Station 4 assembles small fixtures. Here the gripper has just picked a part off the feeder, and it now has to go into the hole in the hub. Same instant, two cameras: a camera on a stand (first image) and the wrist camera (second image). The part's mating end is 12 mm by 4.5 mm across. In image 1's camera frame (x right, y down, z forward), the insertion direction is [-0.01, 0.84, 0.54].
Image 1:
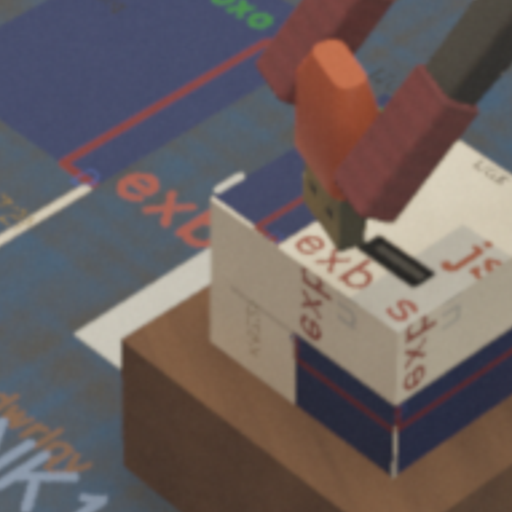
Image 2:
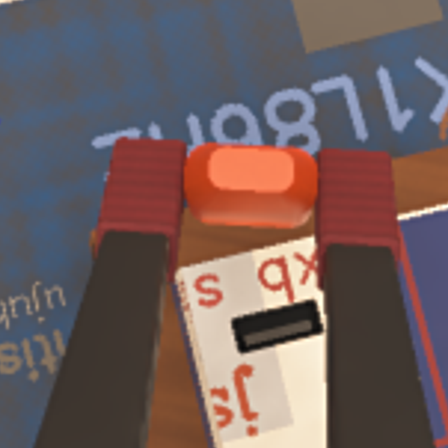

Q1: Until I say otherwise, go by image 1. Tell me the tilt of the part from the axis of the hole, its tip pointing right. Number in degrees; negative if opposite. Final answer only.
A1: 0

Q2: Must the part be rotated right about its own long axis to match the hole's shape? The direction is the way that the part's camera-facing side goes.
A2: yes

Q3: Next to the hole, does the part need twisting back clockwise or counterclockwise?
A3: counterclockwise

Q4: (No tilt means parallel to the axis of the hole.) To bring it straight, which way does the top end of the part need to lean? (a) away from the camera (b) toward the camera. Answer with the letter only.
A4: a

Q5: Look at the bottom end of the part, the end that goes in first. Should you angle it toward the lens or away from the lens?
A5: toward

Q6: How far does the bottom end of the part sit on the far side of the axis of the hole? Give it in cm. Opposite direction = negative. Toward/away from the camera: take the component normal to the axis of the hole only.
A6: -1.3

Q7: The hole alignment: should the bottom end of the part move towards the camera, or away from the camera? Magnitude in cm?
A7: away, 1.3 cm
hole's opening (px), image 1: (396, 261)
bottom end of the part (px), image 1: (334, 222)
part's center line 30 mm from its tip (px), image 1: (338, 75)
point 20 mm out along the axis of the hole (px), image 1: (400, 159)
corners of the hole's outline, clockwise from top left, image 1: (354, 248), (379, 233), (438, 274), (413, 289)
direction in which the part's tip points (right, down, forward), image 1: [-0.02, 0.78, 0.63]
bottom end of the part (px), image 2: (249, 209)
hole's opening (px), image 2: (277, 326)
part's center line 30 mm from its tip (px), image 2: (251, 172)
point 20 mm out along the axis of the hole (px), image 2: (295, 322)
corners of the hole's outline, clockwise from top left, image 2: (229, 318), (316, 297), (325, 333), (238, 355)
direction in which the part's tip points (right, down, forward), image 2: [0.03, 0.28, 0.96]
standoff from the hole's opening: 1.8 cm
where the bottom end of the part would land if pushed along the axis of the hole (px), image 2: (236, 220)
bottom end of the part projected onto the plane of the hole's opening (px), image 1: (332, 316)

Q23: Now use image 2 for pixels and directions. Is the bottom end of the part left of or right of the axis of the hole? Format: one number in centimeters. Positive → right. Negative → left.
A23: -0.6

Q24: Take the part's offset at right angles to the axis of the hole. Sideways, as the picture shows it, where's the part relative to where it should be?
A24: Too far left
